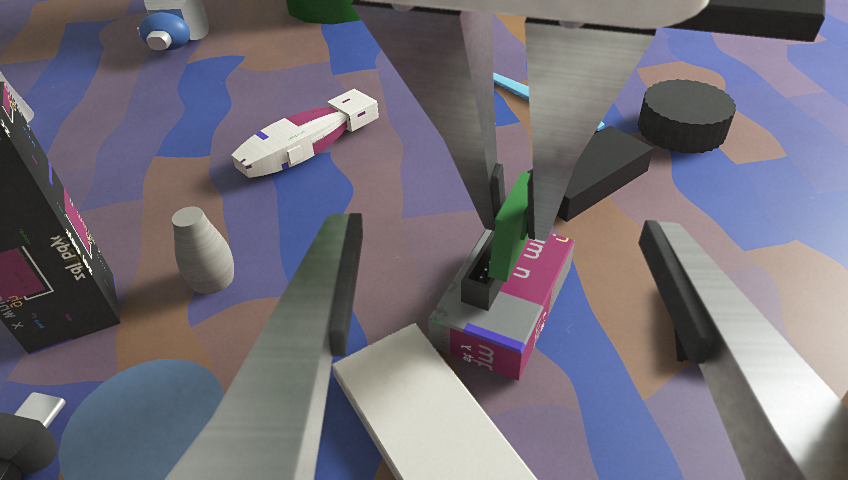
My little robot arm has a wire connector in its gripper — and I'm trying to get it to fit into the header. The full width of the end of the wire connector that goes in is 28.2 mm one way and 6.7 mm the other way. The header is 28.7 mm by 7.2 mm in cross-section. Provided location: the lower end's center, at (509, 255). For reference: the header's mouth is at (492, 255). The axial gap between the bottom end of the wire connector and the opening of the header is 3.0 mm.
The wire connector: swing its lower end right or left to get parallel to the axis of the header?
Right

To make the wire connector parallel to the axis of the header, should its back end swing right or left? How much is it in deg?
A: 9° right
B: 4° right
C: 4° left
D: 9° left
C

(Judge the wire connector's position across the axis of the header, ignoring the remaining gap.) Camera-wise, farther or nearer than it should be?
Nearer

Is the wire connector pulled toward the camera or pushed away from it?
pulled

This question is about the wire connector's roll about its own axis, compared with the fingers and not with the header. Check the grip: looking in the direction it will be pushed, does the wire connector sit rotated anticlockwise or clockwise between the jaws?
It sits rotated clockwise between the jaws.

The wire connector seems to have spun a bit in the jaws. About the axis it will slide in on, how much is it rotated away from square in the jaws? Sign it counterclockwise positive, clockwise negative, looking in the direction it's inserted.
-3°

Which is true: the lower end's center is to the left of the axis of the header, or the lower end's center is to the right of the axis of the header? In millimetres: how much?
Right, 6.2 mm

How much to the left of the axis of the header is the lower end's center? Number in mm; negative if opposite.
-6.2

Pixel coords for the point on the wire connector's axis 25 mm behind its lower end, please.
(519, 199)

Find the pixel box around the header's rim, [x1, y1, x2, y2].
[467, 228, 515, 284]

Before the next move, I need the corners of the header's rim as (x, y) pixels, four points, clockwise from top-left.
(498, 228), (515, 233), (486, 284), (467, 278)

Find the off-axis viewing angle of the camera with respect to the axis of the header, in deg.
45°

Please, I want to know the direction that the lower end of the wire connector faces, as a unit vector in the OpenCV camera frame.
[-0.04, 0.76, 0.65]

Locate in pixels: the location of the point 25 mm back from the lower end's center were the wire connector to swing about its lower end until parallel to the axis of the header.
(513, 201)

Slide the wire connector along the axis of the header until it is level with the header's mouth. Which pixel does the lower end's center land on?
(509, 261)

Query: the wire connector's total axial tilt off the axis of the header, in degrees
5°
